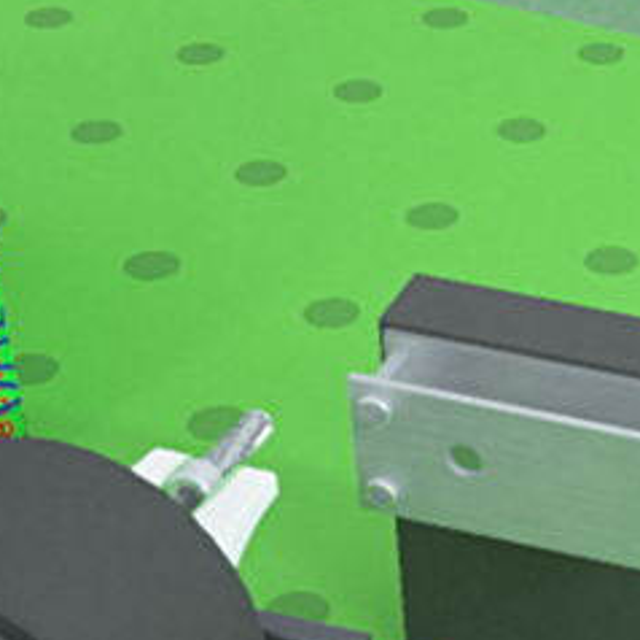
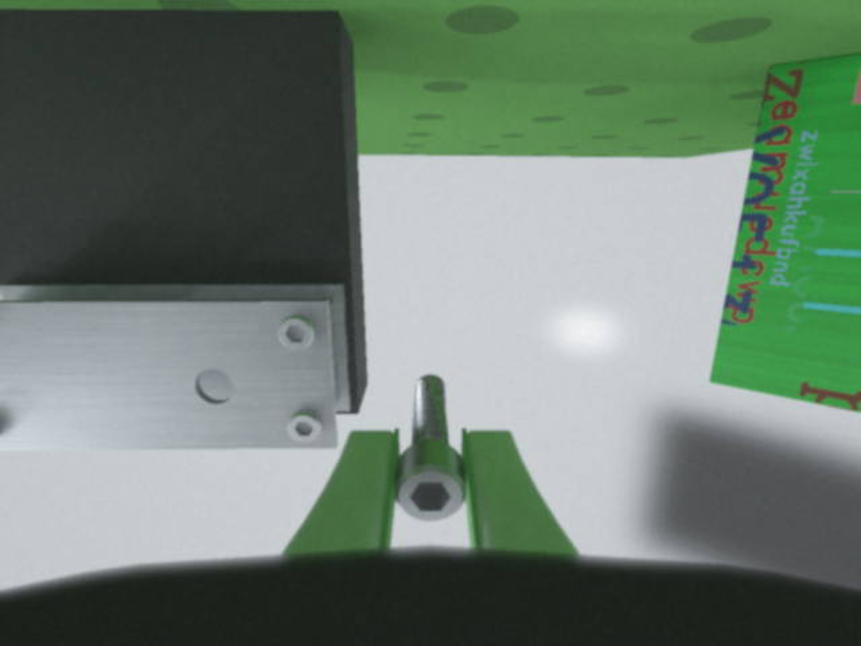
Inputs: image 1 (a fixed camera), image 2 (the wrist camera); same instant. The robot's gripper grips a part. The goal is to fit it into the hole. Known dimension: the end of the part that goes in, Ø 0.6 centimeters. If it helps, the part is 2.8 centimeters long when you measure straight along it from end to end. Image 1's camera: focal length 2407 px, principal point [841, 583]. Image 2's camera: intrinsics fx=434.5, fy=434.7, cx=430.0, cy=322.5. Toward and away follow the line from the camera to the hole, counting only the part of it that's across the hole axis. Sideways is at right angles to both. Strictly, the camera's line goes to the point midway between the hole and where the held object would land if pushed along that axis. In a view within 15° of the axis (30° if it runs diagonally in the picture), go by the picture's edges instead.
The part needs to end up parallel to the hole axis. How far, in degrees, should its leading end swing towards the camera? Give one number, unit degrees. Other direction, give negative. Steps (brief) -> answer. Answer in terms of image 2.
Leading end at [430, 387]
20 mm back along its center line: [430, 455]
If it were straight, that would be at [432, 445]
The difference has a component of 10.5 px away from the camera
At about 6.3 px/mm, that's 10.5 / 6.3 = 1.7 mm
Its tail end leans asin(1.7 / 20) = 5° that way, so its leading end points towards the camera
Answer: -5
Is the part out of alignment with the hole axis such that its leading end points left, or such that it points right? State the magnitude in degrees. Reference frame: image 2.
2° left
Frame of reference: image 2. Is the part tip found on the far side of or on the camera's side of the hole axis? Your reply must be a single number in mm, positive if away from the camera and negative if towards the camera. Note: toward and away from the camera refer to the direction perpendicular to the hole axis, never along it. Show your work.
Image 2: leading end at [430, 387], hole at [214, 386]
Image 1: leading end at [258, 423], hole at [464, 461]
Let g be the gap along the axis, d the offset away from image 2's camera, and s the offset to the right in image 2
s ≈ 35.6 mm
In image 2 it looks -25.2 mm out along the axis: 0.57 g + 0.78 d - 0.28 s = -25.2
In image 1 it looks 16.1 mm out along the axis: 0.68 g - 0.73 d = 16.1
Solving: g = 1.5 mm, d = -20.6 mm
Answer: -20.6
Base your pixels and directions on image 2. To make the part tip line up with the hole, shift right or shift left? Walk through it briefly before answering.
Leading end at [430, 387], hole at [214, 386]
Gap along the axis ≈ 1.3 mm
Pushed straight in, it lands at [430, 384]
Its miss has a component of 188.4 px right
Scale that way ≈ 5.29 px/mm
Offset = 188.4 / 5.29 = 35.6 mm
Answer: Left
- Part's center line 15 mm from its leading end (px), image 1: [222, 461]
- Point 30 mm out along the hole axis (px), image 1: [398, 555]
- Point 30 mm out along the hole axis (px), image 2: [101, 487]
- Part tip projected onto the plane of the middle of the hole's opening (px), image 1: [261, 419]
